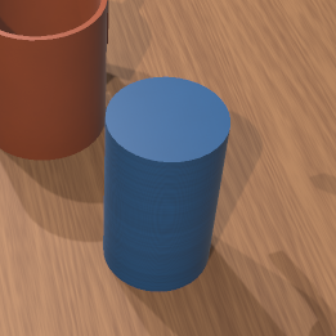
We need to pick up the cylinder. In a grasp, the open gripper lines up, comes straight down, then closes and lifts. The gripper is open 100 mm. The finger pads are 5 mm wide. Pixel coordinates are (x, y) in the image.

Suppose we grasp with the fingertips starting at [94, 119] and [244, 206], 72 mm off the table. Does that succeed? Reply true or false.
true
